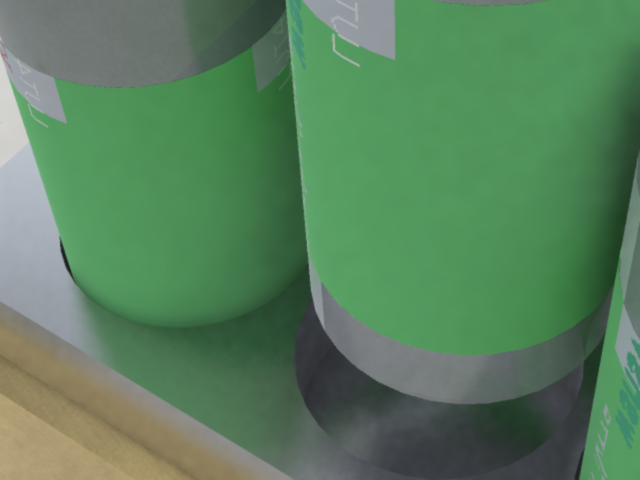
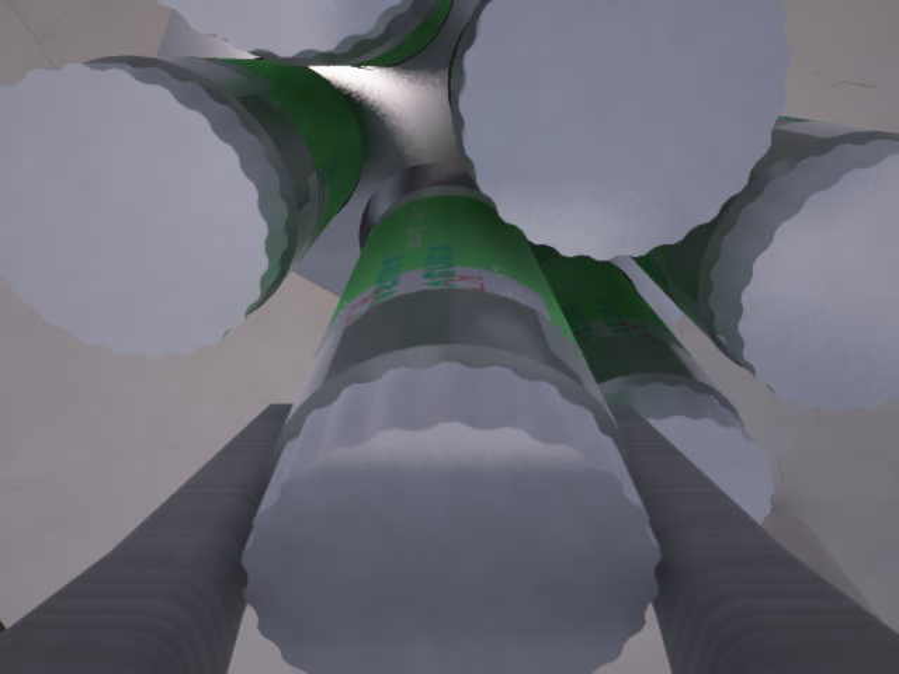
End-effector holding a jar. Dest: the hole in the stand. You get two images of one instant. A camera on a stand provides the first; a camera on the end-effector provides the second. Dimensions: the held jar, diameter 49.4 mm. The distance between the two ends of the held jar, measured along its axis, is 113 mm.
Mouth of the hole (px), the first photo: (437, 351)
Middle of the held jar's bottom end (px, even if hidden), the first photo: (462, 282)
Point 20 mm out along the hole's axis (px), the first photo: (438, 283)
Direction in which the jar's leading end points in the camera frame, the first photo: [0.04, 0.63, 0.78]
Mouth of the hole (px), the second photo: (435, 242)
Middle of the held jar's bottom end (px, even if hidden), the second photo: (446, 268)
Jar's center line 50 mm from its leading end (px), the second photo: (447, 343)
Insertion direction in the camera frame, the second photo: [0.00, -0.44, 0.90]
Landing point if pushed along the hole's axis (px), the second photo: (446, 246)
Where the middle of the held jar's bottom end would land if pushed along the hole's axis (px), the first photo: (459, 358)

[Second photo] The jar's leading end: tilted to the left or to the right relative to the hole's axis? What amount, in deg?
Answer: Left, 1 degree

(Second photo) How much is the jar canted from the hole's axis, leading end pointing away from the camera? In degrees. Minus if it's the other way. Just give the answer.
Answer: 0

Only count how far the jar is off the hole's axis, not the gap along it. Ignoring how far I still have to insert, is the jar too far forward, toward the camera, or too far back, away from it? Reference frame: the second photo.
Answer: It's too far back.

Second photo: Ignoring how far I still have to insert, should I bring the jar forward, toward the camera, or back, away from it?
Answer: I should bring it forward.
